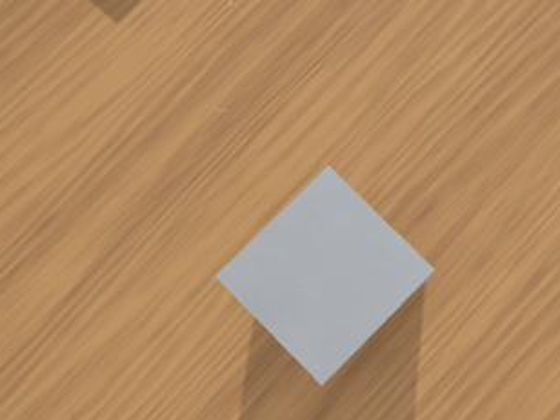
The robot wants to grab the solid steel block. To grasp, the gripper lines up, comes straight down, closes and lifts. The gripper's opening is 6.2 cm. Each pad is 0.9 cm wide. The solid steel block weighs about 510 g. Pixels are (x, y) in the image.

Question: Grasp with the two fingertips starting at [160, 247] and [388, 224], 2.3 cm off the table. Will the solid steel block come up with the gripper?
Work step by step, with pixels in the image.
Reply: Way in: a finger hits the solid steel block at [389, 226].
Answer: No.
